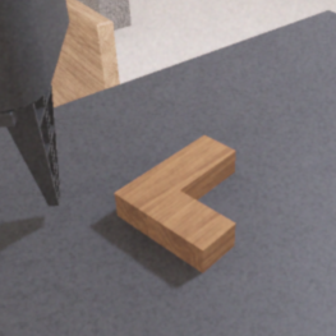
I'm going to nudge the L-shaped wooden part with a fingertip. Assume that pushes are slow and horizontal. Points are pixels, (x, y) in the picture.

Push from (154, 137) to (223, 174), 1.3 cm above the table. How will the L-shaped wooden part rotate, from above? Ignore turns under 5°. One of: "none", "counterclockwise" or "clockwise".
clockwise
